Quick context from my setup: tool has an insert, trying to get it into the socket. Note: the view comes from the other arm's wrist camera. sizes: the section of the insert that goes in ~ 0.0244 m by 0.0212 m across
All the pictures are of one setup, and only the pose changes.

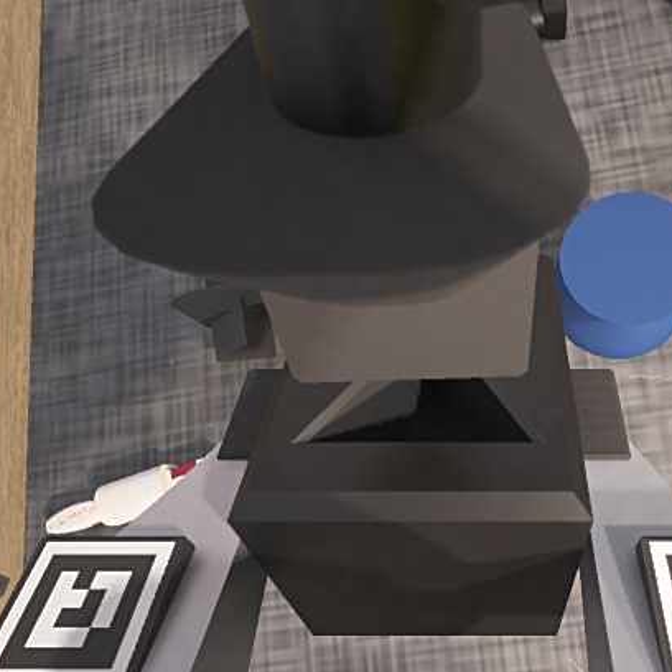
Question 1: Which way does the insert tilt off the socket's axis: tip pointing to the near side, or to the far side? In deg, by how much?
0.0 degrees

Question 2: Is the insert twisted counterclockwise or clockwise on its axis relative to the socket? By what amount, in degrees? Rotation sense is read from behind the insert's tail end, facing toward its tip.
counterclockwise, 2.6 degrees

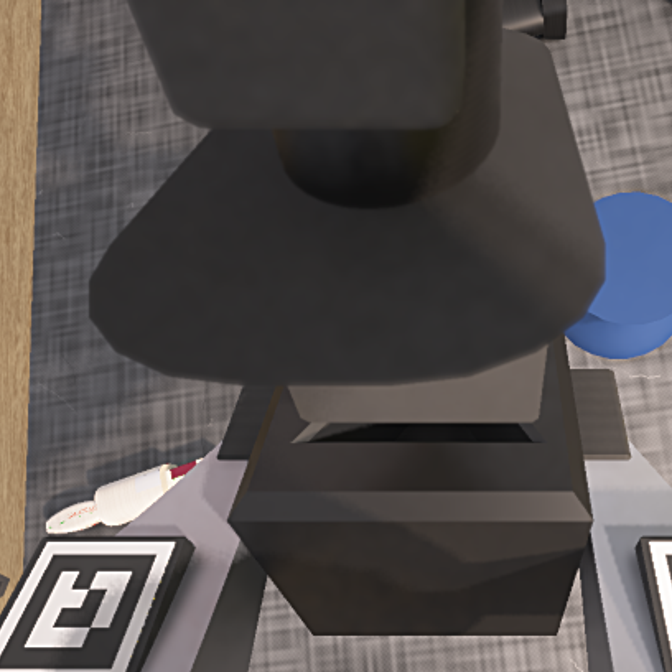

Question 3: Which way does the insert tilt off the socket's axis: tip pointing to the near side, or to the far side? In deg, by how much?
0.0 degrees

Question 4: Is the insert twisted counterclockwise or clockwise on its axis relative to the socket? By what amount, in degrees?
0.0 degrees

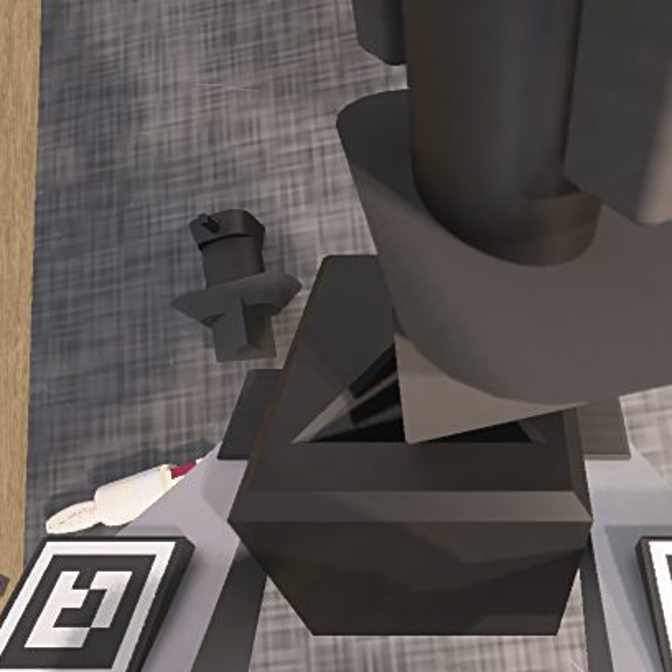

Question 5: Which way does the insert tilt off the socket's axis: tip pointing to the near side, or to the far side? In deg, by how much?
far side, 0.3 degrees

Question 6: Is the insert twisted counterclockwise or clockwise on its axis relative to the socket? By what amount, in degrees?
counterclockwise, 17.9 degrees

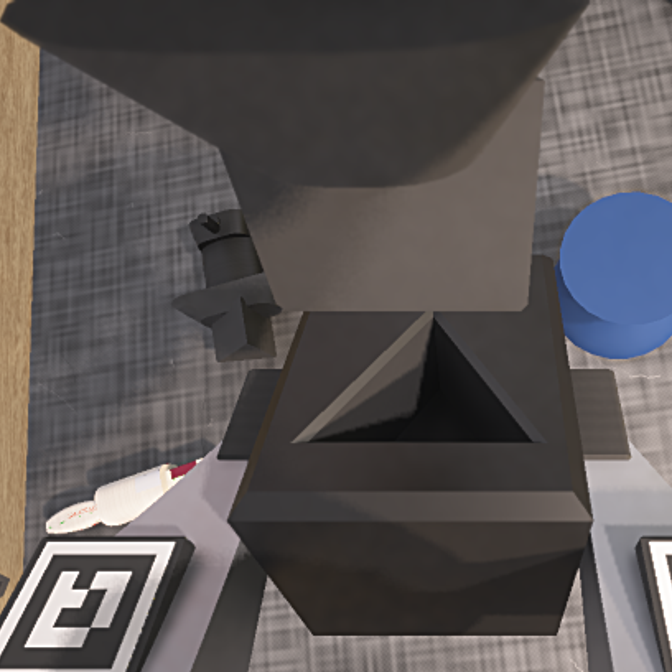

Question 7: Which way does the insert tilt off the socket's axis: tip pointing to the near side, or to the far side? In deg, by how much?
0.0 degrees

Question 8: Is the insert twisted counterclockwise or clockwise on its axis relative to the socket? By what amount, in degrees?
0.0 degrees
